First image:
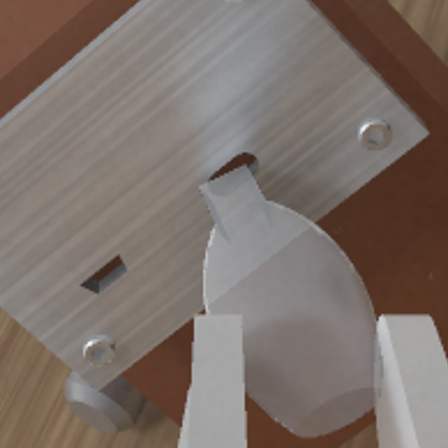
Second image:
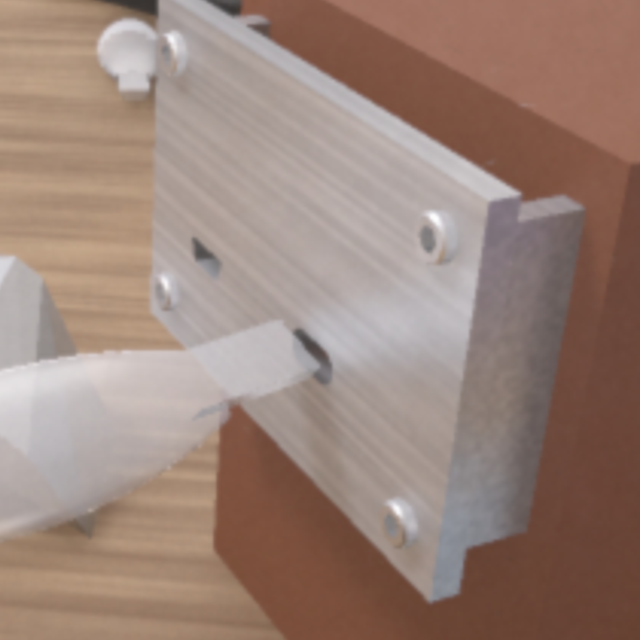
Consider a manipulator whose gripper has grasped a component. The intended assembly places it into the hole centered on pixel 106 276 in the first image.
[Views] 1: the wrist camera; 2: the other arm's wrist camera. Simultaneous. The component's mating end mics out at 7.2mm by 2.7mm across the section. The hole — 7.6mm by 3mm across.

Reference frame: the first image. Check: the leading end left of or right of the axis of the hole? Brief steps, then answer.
Leading end at [226, 183], hole at [106, 276]
Gap along the axis ≈ 1.0 mm
Pushed straight in, it lands at [225, 179]
Its miss has a component of 121.7 px right
Scale that way ≈ 7.11 px/mm
Offset = 121.7 / 7.11 = 17.1 mm
So: right
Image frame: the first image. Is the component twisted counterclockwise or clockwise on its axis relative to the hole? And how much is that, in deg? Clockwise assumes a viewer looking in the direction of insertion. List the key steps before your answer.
Across its leading end, its midline runs from [202, 194] to [249, 172]
Matched to the hole, that would run from [207, 200] to [244, 165]
So it's rolled about 19° clockwise
So: 19° clockwise
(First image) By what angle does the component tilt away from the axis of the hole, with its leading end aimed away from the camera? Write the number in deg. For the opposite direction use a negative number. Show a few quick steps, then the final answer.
Leading end at [226, 183]
50 mm back along its center line: [325, 385]
If it were straight, that would be at [256, 439]
The difference has a component of 45.1 px toward the camera
At about 8.23 px/mm, that's 45.1 / 8.23 = 5.5 mm
Its tail end leans asin(5.5 / 50) = 6° that way, so its leading end points away from the camera
So: 6
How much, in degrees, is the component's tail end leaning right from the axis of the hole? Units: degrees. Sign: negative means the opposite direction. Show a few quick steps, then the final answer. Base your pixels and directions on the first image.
Leading end at [226, 183]
50 mm back along its center line: [325, 385]
If it were straight, that would be at [256, 439]
The difference has a component of 69.1 px right
At about 10.03 px/mm, that's 69.1 / 10.03 = 6.9 mm
Its tail end leans asin(6.9 / 50) = 8° that way, so its leading end points left
So: 8
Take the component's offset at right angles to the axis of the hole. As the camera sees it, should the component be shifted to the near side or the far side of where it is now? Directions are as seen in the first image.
the far side
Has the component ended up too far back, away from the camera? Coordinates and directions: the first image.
No
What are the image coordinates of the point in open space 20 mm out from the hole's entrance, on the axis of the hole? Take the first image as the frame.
[101, 367]
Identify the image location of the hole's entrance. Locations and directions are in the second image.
[206, 260]
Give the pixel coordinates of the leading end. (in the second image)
[296, 351]
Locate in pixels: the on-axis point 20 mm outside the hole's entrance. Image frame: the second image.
[42, 290]
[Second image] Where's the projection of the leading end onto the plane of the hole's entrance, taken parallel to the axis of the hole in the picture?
[305, 349]
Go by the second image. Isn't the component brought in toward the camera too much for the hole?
Yes
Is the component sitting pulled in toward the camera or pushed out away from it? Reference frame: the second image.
Pulled in toward the camera, 19.6 mm.
